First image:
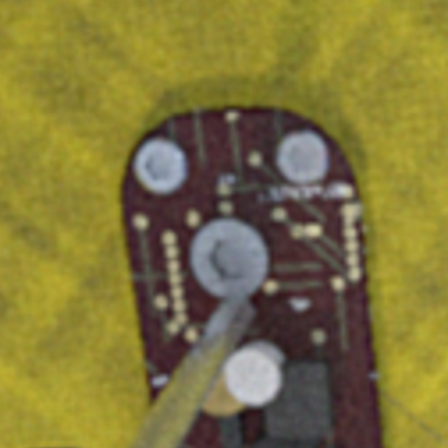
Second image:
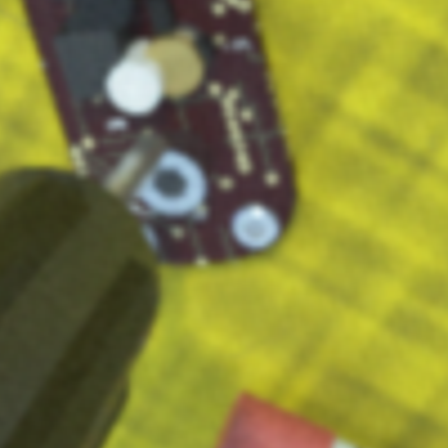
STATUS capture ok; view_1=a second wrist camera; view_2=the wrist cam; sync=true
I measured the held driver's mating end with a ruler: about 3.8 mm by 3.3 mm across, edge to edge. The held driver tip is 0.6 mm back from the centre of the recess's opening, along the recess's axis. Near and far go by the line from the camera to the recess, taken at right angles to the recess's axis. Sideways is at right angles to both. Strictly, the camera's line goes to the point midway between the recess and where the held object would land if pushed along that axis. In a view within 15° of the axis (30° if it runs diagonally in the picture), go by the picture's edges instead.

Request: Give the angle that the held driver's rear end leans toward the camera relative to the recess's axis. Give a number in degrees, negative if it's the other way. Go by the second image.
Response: 17
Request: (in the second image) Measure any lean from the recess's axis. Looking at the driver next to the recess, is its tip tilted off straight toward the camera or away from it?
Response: Its tip is tilted off away from the camera.
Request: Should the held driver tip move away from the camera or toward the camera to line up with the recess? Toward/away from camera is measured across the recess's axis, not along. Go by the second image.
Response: Away
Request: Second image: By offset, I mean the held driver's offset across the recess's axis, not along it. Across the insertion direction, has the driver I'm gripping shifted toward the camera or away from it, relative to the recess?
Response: It has shifted toward the camera.
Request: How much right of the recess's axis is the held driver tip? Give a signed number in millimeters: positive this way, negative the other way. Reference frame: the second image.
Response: -3
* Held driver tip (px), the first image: x=238, y=309
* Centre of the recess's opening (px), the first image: x=229, y=259
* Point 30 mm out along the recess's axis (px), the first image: x=172, y=290
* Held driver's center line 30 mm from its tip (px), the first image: x=158, y=438
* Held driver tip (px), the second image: x=153, y=147
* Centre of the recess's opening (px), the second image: x=170, y=183
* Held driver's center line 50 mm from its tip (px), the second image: x=47, y=279
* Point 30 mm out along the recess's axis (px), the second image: x=101, y=338
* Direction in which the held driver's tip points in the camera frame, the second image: [-0.08, -0.29, 0.95]
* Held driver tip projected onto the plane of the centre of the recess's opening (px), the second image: x=155, y=144
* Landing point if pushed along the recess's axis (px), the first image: x=239, y=308
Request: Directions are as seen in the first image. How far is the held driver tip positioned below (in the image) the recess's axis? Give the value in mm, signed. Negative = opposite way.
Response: 5
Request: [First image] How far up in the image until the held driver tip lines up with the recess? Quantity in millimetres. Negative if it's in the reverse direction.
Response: 5
